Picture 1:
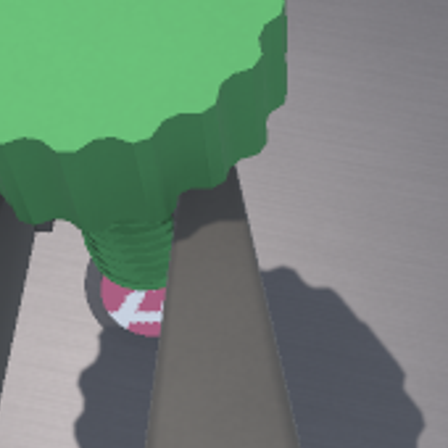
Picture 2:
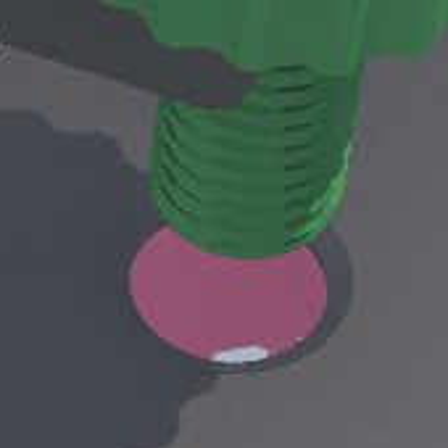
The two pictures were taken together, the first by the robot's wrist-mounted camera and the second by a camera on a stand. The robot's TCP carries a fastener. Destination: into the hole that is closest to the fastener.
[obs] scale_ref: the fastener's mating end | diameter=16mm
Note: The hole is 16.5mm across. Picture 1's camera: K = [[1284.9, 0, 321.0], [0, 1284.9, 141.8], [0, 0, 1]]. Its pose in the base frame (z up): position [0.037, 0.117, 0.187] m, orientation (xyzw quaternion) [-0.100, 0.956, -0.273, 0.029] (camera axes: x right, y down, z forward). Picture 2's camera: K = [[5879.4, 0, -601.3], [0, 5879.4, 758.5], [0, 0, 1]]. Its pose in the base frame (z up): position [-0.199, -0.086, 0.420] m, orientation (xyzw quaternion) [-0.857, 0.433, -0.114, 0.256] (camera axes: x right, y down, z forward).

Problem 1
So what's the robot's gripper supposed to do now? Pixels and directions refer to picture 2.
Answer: It's lined up and straight, so push it straight in.
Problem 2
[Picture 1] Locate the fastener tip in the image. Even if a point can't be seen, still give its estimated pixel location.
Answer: (148, 238)
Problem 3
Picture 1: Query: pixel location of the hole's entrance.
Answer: (159, 277)
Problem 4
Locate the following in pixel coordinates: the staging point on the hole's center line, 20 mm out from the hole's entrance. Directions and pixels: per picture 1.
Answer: (141, 207)
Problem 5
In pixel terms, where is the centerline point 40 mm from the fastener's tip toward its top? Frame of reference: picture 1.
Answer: (104, 60)
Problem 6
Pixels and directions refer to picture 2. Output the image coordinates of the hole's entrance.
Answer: (229, 275)
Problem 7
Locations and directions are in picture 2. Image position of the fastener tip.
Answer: (244, 188)
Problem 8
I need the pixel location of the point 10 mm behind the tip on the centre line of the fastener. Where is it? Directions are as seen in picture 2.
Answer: (255, 111)
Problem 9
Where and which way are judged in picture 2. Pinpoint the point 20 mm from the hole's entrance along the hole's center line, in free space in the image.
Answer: (253, 124)
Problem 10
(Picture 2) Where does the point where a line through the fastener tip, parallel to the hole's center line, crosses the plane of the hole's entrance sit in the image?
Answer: (230, 274)
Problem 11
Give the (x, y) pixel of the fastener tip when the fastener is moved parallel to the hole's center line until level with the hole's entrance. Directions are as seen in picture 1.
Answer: (158, 277)
